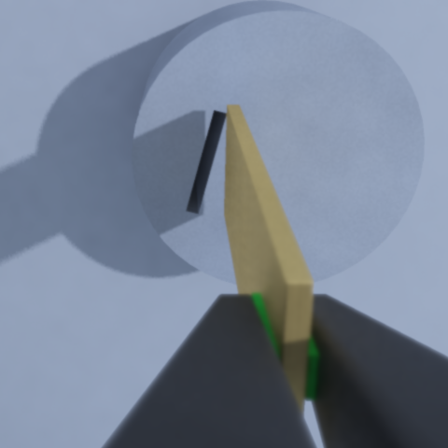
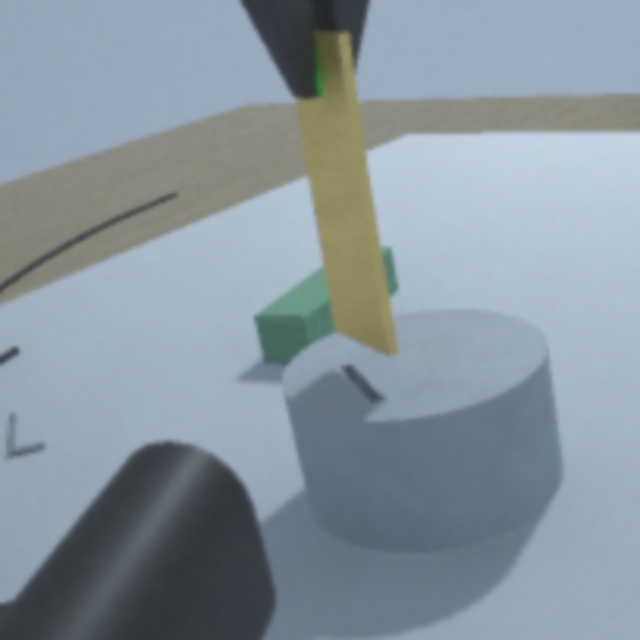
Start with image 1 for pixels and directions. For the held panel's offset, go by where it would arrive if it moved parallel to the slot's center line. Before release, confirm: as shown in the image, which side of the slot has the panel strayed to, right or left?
Right
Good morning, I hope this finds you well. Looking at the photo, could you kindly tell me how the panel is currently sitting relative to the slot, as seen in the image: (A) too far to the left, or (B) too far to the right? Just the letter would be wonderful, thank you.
B
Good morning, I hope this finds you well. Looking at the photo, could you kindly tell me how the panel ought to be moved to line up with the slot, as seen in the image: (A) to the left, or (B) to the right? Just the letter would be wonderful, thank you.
A
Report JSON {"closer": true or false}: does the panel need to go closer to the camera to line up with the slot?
{"closer": false}
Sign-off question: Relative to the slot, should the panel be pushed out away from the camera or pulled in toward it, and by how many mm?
Out away from the camera, 3 mm
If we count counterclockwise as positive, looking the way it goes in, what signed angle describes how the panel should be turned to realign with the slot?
-14°
